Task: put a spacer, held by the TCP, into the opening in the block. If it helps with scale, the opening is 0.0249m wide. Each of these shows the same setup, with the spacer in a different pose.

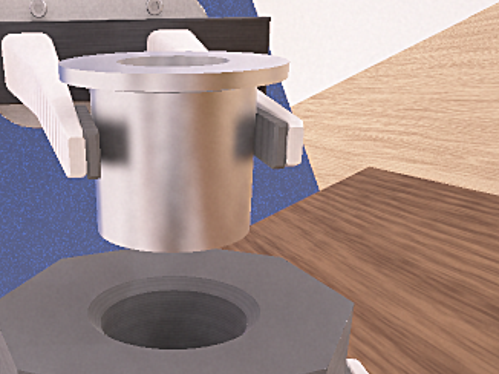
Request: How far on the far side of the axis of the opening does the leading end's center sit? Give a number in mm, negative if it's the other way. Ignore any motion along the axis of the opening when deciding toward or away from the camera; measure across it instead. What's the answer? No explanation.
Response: 0.0
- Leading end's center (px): (173, 226)
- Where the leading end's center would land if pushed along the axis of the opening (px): (173, 308)

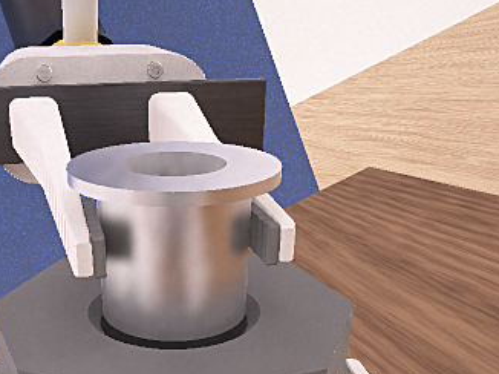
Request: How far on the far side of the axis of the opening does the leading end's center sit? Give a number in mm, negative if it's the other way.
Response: -0.1
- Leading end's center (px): (173, 308)
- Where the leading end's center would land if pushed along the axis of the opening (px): (173, 308)

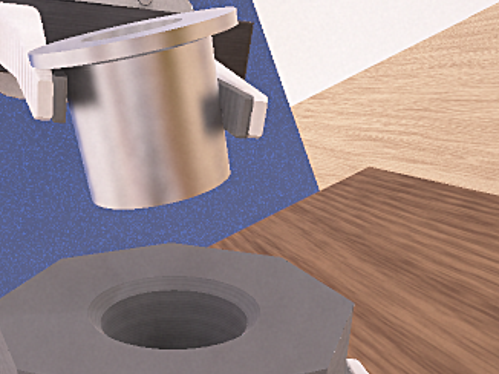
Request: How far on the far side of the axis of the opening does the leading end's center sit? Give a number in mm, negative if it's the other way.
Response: 11.3
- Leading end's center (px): (160, 183)
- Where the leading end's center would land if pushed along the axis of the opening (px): (161, 282)

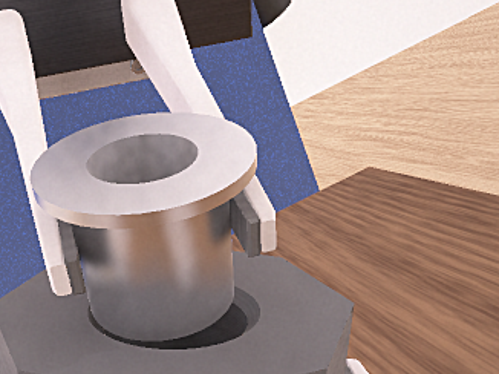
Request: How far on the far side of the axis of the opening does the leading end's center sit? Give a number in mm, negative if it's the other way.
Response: -0.8
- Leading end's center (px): (161, 294)
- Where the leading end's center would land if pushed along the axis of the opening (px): (162, 310)

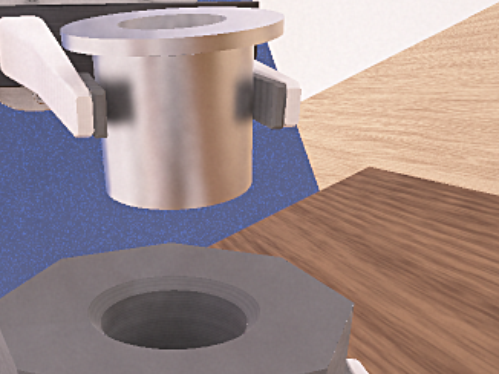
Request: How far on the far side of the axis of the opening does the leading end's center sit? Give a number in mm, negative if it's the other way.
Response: 7.7
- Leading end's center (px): (178, 182)
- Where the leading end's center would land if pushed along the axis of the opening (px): (178, 290)

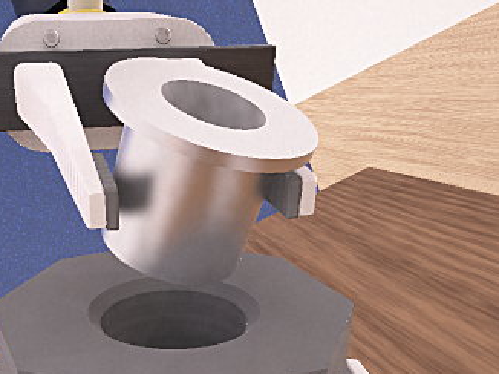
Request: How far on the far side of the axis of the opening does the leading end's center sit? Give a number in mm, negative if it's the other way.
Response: 5.4
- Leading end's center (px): (170, 241)
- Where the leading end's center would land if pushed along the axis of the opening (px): (170, 295)

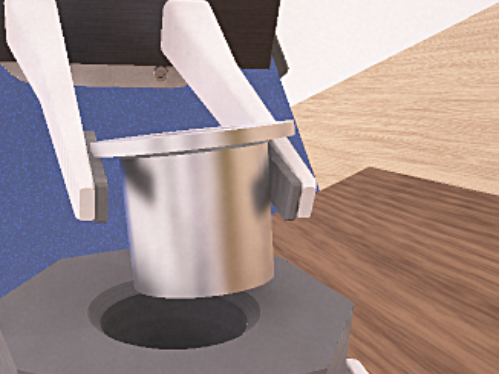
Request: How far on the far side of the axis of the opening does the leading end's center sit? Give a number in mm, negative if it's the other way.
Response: 4.2
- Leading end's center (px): (203, 279)
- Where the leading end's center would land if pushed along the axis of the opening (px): (203, 298)

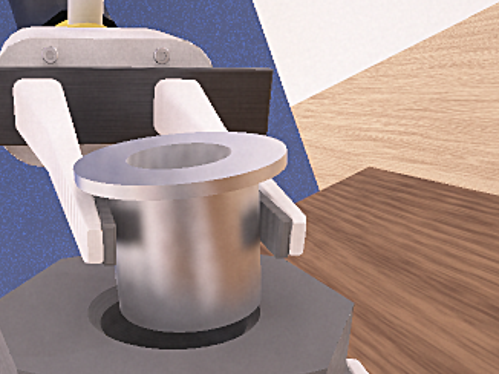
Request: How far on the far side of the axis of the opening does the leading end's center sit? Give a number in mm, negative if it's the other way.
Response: 1.4
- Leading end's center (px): (189, 299)
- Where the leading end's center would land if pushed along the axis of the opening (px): (189, 305)
